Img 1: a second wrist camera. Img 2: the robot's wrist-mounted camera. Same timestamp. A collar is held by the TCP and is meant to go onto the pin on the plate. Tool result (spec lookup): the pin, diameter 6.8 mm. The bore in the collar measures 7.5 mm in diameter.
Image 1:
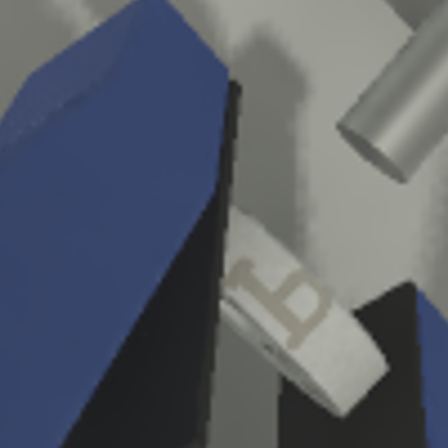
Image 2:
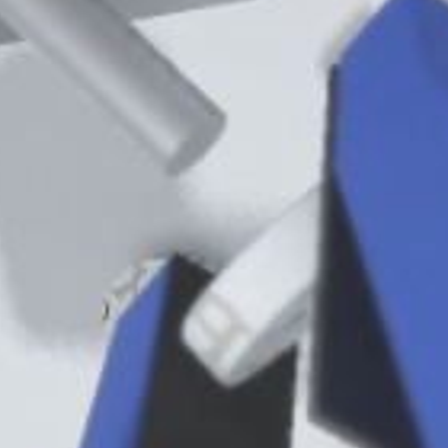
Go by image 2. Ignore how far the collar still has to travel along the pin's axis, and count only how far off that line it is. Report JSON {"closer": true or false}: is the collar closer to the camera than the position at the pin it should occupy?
{"closer": true}
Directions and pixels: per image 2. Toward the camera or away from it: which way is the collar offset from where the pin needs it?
Toward
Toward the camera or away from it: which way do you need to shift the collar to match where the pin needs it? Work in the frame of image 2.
Away
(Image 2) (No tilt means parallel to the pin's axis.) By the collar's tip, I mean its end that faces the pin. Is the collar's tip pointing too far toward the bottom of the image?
No
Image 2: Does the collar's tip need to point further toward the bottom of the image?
Yes
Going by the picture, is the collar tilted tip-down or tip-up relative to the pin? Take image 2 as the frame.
tip-up
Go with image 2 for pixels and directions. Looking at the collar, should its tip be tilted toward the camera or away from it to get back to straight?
away
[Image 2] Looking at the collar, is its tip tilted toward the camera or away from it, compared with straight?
toward
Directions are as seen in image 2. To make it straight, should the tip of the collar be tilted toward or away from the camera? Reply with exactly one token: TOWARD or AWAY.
AWAY
